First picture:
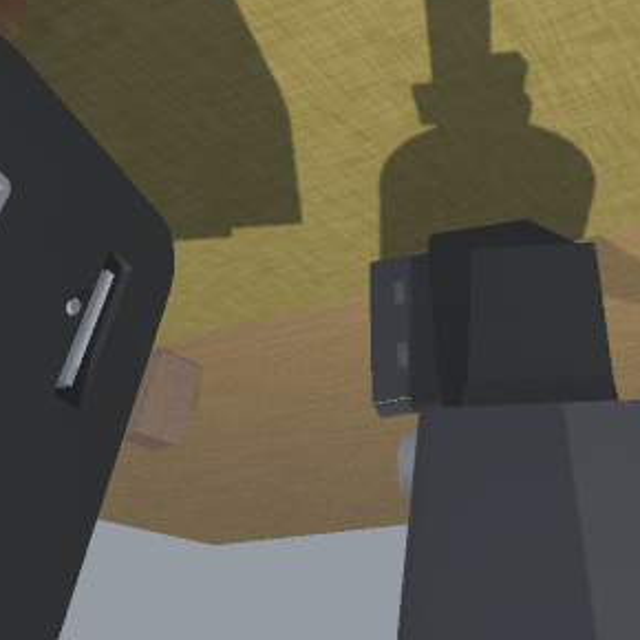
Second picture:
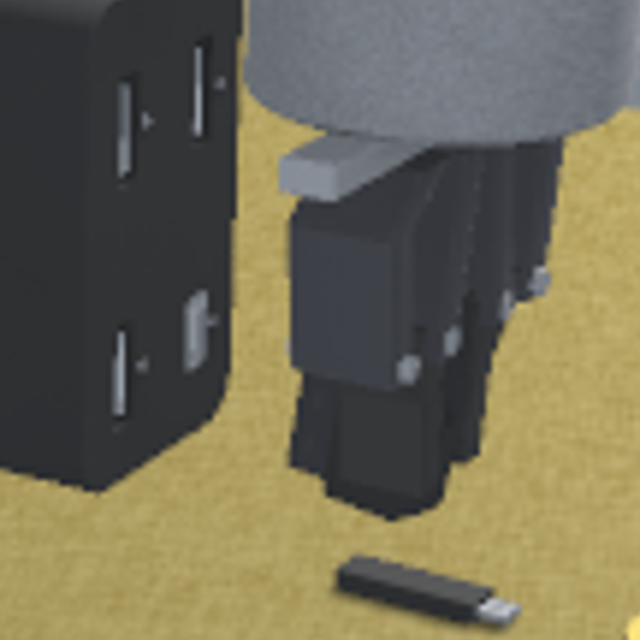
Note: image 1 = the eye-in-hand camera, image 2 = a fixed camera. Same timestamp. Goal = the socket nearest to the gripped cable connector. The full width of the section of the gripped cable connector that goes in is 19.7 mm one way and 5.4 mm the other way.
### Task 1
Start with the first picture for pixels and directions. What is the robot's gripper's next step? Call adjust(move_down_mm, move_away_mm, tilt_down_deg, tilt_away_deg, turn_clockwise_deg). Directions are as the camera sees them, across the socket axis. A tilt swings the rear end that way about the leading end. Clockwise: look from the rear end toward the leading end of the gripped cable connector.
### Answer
adjust(-3.3, -2.1, 6, -5, -1)
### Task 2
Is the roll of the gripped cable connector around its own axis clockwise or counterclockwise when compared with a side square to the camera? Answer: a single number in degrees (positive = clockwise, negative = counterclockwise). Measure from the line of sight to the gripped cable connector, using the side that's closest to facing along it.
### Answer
26
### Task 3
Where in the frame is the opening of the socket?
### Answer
[96, 325]
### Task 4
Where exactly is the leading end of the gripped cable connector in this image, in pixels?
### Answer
[374, 336]
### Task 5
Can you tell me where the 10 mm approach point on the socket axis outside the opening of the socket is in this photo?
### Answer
[166, 321]
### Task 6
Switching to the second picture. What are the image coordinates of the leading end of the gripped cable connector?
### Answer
[301, 410]
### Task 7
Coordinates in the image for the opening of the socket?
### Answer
[124, 374]
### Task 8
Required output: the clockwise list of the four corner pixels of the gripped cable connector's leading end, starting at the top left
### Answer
[303, 364], [318, 355], [299, 456], [284, 465]
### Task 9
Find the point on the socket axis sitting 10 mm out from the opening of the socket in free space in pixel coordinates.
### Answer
[172, 385]
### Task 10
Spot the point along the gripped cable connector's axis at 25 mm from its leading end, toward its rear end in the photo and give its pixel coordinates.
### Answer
[424, 458]
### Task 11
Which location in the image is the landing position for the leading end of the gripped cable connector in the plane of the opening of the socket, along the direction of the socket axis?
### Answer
[116, 369]
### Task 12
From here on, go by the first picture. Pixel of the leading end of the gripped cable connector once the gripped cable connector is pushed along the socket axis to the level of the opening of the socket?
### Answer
[103, 349]
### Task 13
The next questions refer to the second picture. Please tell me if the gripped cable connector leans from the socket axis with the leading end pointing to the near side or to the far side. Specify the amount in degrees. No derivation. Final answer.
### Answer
Near side, 1 degree
